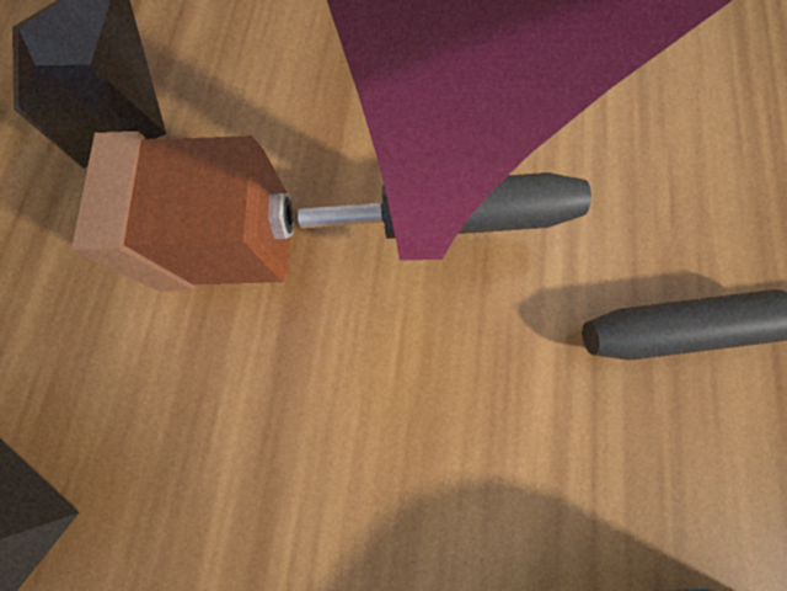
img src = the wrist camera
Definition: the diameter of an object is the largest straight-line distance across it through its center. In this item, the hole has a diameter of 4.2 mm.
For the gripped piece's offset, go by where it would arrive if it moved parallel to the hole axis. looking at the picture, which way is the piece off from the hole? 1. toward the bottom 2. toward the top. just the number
1
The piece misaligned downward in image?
Yes
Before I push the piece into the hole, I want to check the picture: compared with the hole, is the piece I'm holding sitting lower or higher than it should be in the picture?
lower
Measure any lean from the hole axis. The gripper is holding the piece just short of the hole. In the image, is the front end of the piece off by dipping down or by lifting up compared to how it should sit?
down
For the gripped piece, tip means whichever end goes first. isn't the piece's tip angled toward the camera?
no
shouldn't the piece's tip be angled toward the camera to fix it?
yes
